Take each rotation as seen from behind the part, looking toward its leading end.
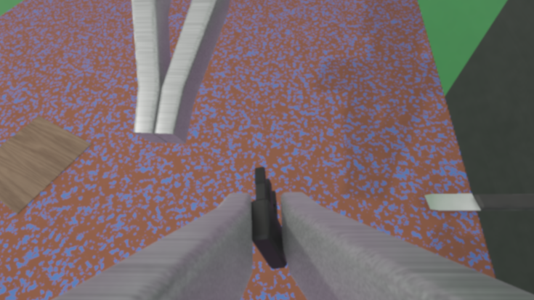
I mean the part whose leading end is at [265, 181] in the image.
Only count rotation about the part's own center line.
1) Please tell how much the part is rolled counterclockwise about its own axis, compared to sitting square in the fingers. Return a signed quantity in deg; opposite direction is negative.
+16
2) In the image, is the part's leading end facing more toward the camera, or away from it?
away
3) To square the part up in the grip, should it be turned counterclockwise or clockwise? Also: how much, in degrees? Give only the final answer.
clockwise, 16°
